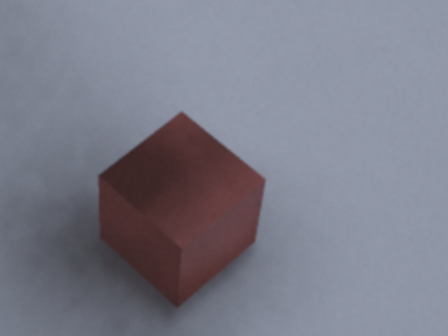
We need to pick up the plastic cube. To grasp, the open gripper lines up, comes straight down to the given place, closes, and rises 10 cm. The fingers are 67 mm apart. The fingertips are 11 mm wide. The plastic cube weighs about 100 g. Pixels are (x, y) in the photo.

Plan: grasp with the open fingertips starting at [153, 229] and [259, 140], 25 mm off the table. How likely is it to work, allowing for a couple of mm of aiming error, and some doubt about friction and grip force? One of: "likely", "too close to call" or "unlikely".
unlikely
